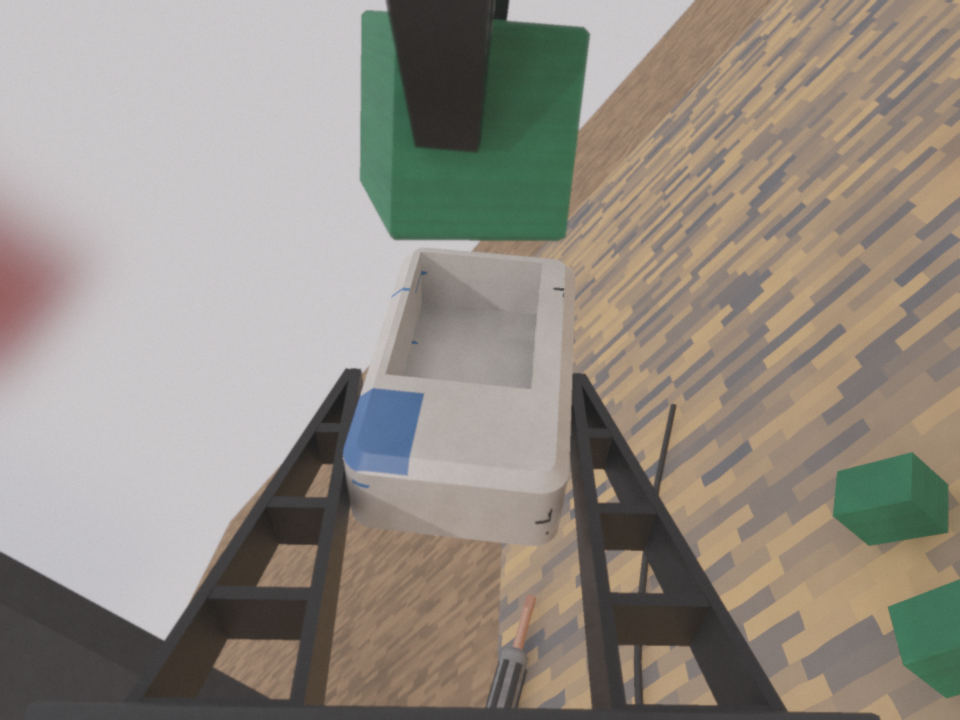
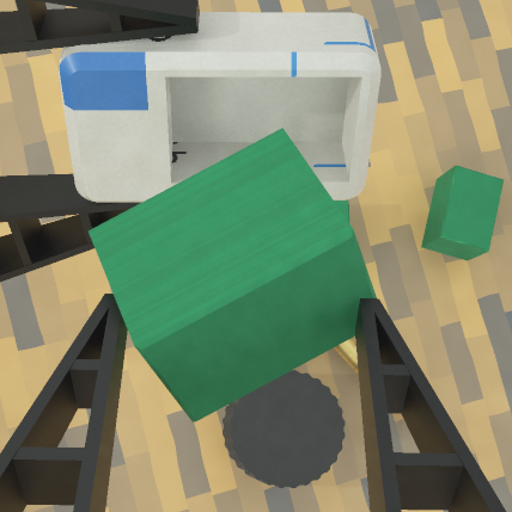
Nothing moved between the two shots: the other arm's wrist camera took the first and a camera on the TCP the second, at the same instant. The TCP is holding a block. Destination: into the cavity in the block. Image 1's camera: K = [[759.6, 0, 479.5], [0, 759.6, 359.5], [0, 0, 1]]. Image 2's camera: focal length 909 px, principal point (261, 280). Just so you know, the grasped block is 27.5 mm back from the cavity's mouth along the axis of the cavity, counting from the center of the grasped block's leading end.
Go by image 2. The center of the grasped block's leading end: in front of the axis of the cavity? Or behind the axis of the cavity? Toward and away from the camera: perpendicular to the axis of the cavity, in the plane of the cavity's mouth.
in front
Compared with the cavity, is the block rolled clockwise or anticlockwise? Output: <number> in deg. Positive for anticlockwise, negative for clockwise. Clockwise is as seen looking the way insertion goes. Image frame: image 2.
+19.8
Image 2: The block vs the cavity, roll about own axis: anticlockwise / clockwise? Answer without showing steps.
anticlockwise
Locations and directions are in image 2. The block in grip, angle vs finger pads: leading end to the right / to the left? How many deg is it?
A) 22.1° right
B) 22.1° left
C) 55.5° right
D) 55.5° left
B
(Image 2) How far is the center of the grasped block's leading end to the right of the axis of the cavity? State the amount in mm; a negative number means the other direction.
-9.8
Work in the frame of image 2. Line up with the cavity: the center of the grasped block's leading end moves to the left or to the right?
right
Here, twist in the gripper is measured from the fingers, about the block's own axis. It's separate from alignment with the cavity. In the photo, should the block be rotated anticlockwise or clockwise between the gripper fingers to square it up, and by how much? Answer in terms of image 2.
It should be rotated 19.7° clockwise between the fingers.
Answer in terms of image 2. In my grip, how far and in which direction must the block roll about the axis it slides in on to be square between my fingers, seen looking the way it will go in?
19.7° clockwise
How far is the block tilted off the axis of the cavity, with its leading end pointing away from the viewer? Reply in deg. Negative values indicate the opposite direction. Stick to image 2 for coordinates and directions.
-1.2
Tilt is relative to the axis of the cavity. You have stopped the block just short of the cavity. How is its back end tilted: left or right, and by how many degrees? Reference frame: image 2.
Right, 19.6°
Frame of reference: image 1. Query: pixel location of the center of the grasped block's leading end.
(451, 210)
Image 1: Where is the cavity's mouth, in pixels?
(470, 313)
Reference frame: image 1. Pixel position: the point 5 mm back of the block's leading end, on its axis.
(453, 175)
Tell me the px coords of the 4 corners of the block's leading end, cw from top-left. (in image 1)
(364, 185), (493, 188), (558, 241), (394, 240)
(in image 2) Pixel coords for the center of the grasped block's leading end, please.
(209, 222)
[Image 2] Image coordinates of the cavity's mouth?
(262, 132)
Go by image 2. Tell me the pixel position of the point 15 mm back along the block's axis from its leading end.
(242, 285)
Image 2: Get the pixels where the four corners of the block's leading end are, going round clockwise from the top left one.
(92, 228), (278, 130), (312, 217), (146, 305)
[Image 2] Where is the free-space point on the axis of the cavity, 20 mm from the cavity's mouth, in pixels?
(267, 202)
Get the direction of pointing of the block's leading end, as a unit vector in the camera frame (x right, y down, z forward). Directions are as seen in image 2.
[-0.38, -0.67, 0.64]
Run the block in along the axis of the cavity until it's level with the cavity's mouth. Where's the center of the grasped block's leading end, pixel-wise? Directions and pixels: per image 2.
(208, 122)
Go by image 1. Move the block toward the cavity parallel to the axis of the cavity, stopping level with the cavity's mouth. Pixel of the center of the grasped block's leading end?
(450, 349)
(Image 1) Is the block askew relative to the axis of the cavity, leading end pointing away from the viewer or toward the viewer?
toward
